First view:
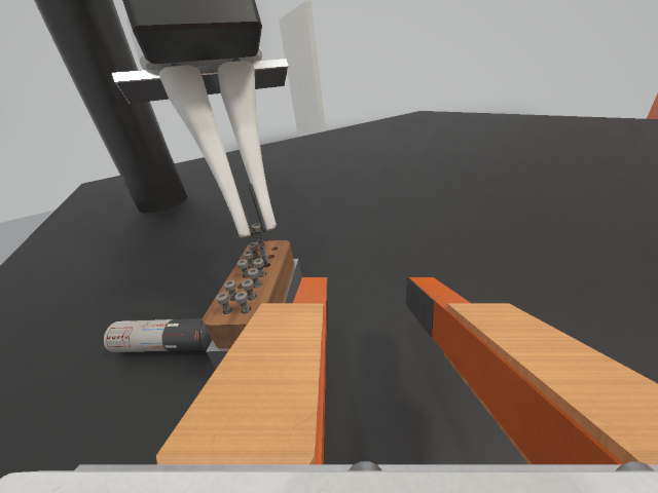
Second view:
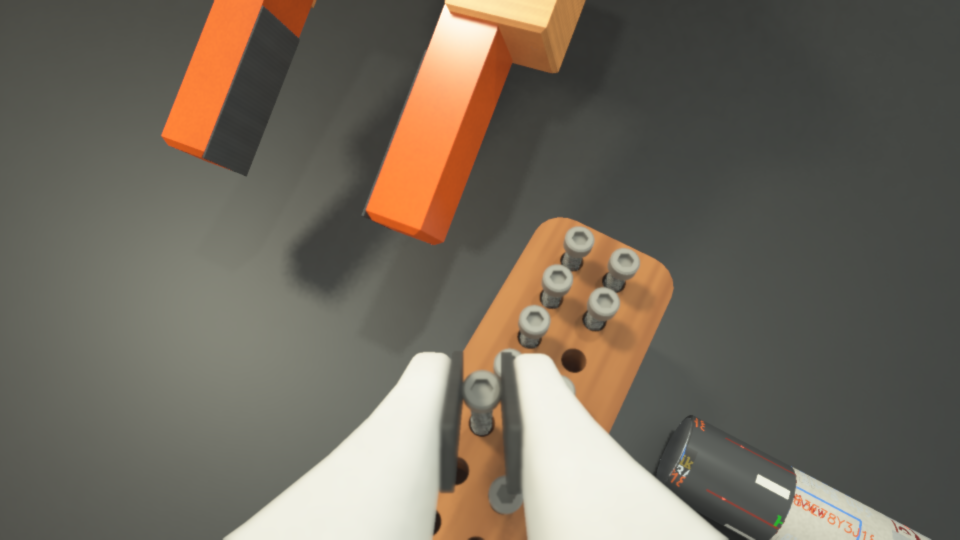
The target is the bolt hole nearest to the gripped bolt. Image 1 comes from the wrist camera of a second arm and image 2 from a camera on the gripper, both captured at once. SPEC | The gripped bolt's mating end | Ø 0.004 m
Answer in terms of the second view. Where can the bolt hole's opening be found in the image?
(481, 423)

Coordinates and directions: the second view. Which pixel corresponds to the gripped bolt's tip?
(481, 425)

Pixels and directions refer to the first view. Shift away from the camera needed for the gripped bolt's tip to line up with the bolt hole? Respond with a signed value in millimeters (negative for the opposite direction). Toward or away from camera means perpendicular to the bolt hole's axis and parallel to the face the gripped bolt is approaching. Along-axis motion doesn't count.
-0.7

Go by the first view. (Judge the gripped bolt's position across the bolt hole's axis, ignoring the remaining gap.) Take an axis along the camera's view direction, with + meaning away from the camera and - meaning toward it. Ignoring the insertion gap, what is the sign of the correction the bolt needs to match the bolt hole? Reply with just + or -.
-

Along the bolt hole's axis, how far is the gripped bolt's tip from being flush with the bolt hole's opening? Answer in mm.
1.4 mm

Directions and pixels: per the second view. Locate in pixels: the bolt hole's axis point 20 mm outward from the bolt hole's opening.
(484, 399)

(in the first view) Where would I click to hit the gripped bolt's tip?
(266, 263)

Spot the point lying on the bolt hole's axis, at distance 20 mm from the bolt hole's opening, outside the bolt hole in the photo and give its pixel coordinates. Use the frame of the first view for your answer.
(259, 239)

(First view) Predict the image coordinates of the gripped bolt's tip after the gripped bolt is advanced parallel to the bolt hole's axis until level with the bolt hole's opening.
(266, 264)

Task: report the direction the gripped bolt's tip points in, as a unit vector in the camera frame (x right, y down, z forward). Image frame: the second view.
[0.00, 0.43, 0.90]

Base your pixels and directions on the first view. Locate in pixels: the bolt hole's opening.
(266, 265)

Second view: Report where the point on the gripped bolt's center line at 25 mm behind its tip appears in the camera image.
(481, 394)

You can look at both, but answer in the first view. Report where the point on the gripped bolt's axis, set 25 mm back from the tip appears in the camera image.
(257, 230)

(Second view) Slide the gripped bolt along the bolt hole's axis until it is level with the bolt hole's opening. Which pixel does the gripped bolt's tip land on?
(481, 426)

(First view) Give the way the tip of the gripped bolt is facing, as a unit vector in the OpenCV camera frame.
[0.10, 0.85, 0.51]

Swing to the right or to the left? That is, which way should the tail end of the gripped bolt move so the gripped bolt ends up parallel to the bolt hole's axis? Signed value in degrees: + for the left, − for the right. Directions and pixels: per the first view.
1
